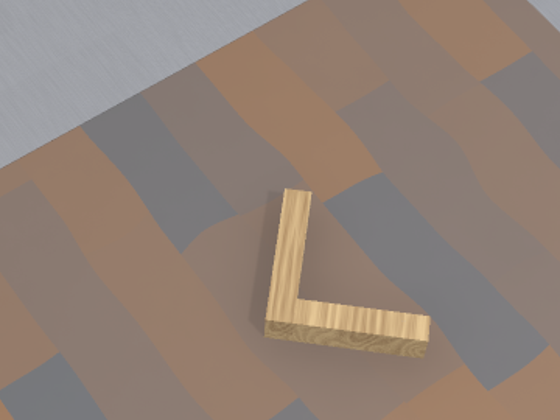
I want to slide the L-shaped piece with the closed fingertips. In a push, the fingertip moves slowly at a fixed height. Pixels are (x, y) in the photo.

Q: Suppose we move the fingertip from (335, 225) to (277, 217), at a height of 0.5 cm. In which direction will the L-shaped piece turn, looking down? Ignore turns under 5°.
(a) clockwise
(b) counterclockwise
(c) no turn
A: b

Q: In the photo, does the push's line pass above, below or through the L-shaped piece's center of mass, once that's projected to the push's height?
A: Above it

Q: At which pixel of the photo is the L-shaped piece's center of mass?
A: (320, 293)

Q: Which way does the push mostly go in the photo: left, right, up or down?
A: left
